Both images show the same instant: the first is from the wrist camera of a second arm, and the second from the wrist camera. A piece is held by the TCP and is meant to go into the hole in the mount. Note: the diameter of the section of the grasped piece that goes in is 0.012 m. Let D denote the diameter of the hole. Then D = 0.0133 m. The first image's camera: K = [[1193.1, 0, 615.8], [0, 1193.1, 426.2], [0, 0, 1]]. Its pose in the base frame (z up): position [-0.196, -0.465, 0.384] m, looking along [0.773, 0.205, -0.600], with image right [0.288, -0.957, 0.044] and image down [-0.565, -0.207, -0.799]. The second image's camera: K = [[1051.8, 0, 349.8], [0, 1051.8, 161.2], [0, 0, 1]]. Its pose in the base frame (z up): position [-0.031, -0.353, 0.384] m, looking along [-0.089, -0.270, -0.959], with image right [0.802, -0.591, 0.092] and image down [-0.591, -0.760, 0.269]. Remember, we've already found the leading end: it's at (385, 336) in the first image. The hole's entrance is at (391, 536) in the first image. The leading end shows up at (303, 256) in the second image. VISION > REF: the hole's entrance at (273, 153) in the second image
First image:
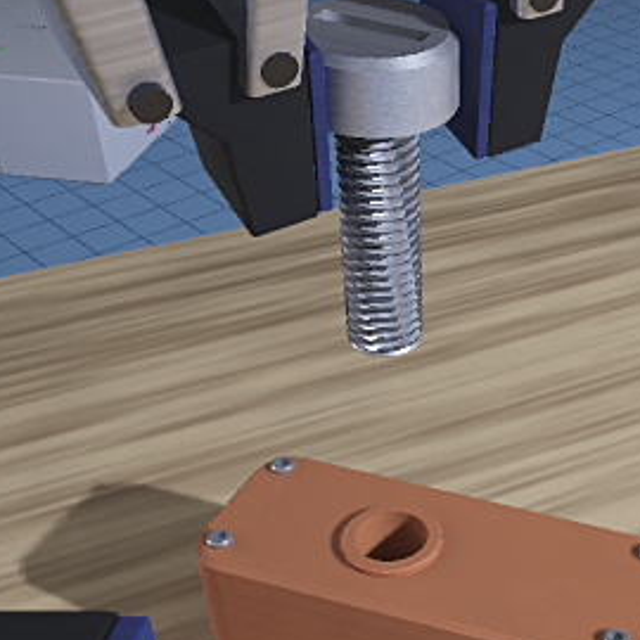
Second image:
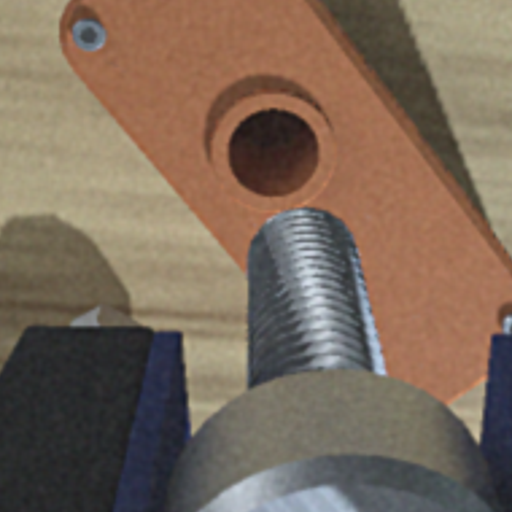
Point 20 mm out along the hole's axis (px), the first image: (383, 448)
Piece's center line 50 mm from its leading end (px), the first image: (372, 33)
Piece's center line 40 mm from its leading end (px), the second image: (329, 503)
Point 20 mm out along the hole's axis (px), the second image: (277, 195)
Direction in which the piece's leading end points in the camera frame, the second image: [-0.09, -0.35, 0.93]
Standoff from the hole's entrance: 4.17 cm
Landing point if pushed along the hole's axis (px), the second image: (288, 153)
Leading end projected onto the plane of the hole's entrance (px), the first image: (402, 531)
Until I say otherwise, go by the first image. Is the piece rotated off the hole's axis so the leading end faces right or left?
Left
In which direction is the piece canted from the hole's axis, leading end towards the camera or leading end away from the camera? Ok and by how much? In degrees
Away, 4.6°
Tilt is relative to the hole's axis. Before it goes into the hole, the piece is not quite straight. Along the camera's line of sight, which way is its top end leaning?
Toward the camera
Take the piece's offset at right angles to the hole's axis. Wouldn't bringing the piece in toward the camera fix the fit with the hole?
Yes
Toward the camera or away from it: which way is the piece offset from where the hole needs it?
Away
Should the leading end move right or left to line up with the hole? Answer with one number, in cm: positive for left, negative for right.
0.20
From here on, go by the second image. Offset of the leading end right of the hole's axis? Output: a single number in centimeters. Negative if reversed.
0.21
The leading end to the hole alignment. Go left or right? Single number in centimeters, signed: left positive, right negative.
0.21
